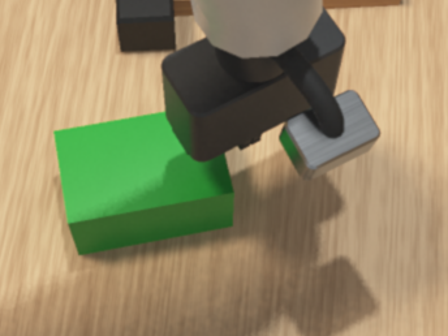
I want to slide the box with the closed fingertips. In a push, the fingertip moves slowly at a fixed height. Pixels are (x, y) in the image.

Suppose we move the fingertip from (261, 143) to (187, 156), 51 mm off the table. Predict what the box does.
It slides along with almost no turn.
